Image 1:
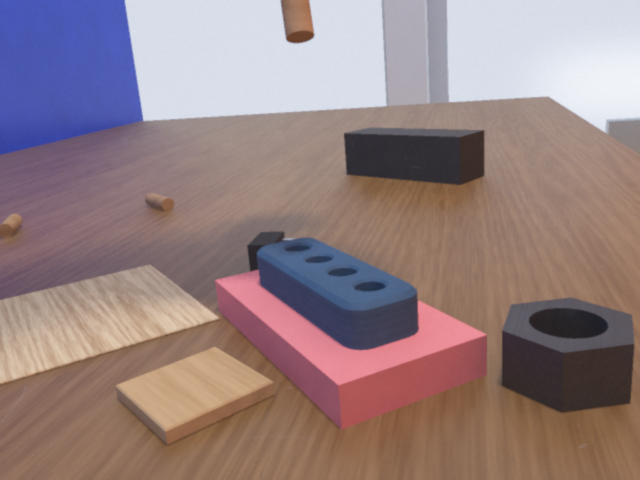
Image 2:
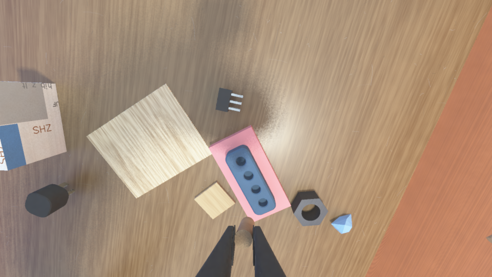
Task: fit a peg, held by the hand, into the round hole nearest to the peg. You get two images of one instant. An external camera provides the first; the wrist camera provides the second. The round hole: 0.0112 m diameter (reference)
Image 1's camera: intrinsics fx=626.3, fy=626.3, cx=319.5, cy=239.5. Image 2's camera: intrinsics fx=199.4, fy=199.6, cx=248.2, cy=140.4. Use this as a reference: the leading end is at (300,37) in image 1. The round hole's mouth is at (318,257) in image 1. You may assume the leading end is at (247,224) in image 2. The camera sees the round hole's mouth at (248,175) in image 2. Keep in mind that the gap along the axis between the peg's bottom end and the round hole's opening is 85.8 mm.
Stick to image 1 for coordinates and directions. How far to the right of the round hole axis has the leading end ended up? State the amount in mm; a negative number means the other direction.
-0.1

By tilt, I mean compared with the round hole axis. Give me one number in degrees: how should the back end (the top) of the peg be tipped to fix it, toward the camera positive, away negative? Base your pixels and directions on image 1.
+22°

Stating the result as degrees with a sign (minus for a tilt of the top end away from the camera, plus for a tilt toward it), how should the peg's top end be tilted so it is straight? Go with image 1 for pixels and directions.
+22°

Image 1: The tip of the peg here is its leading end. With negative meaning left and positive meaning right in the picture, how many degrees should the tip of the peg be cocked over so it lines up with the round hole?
-3°
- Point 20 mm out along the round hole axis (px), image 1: (314,210)
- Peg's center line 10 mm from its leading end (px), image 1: (296,11)
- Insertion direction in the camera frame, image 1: [0.08, 0.96, 0.28]
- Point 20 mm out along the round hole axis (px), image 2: (248,183)
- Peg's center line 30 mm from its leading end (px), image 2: (243,237)
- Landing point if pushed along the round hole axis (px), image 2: (248,176)
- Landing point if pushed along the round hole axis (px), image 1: (318,258)

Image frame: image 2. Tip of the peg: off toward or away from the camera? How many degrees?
Away, 22°
